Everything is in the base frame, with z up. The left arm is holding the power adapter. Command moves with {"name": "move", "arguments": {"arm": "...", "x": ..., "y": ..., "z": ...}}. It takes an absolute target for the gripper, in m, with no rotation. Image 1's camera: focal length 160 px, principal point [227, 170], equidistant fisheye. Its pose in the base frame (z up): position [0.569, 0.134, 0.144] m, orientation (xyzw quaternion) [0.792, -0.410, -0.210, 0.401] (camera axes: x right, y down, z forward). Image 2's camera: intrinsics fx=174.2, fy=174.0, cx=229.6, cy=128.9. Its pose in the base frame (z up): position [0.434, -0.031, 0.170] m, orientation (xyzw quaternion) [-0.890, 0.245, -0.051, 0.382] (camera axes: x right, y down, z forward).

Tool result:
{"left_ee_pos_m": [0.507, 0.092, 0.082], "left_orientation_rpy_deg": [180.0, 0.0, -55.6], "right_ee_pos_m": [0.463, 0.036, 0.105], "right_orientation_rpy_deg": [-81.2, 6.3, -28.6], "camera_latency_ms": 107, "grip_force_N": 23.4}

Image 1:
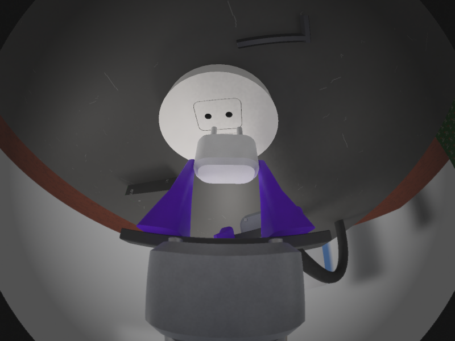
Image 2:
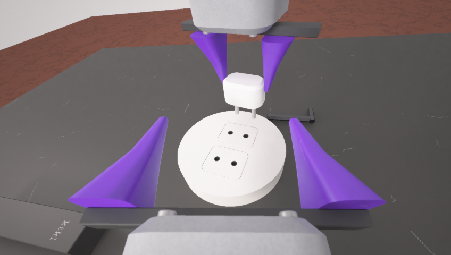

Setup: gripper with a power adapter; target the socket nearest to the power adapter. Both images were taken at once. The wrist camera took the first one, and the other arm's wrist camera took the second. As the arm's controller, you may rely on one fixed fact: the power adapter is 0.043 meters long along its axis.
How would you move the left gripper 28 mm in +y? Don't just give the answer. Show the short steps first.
Now at [0.507, 0.092, 0.082]
Move by [0.000, 0.028, 0.000]
x: 0.507 + 0.000 = 0.507
y: 0.092 + 0.028 = 0.120
z: 0.082 + 0.000 = 0.082
Final answer: {"name": "move", "arguments": {"arm": "left", "x": 0.507, "y": 0.120, "z": 0.082}}
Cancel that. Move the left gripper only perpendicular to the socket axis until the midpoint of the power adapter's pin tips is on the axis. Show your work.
Now at [0.507, 0.092, 0.082]
Move by [-0.009, 0.003, 0.000]
x: 0.507 - 0.009 = 0.498
y: 0.092 + 0.003 = 0.095
z: 0.082 + 0.000 = 0.082
Final answer: {"name": "move", "arguments": {"arm": "left", "x": 0.498, "y": 0.095, "z": 0.082}}
